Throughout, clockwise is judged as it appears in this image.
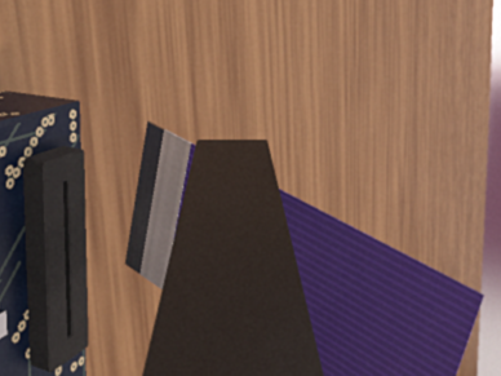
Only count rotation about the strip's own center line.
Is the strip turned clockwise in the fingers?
Yes
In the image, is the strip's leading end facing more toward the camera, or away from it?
Away
